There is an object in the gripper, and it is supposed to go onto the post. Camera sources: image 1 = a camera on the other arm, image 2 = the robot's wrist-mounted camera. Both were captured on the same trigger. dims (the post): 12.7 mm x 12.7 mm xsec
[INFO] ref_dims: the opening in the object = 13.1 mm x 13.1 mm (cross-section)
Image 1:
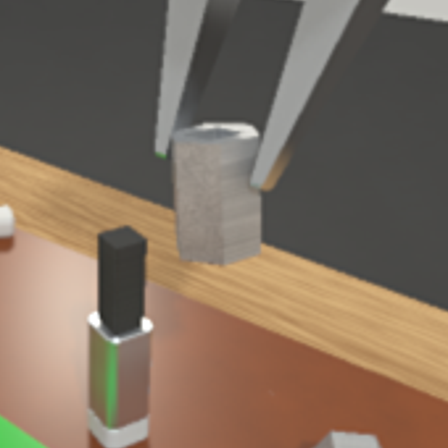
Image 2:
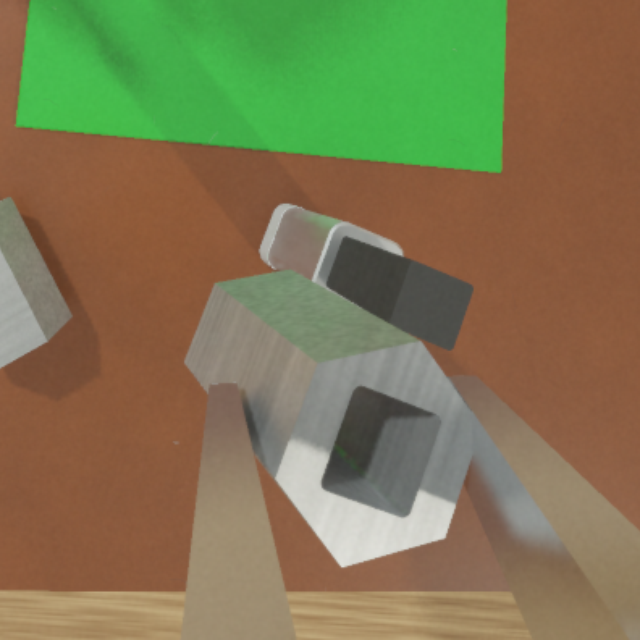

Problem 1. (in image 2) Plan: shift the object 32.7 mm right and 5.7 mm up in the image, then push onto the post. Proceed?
No. Tilt the object's rear end 9° left and 4° up in the image, pivoting on its leading end. Then make that move, and slide it straight on.
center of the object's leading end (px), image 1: (217, 249)
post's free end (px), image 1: (122, 236)
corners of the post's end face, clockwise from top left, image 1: (96, 233), (128, 224), (148, 239), (116, 248)
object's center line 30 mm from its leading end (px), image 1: (214, 158)
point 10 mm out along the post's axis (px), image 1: (123, 210)
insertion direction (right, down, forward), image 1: [0.01, 0.87, 0.48]
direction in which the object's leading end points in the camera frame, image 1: [0.10, 0.93, 0.34]
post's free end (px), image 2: (431, 305)
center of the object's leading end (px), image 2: (260, 345)
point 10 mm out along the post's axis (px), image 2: (460, 318)
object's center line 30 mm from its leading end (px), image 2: (349, 423)
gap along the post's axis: 3.4 mm
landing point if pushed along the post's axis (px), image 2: (256, 340)
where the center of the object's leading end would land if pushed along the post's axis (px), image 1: (216, 258)
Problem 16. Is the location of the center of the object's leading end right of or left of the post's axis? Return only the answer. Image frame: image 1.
right
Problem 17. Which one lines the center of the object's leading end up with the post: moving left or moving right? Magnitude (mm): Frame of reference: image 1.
left, 31.1 mm
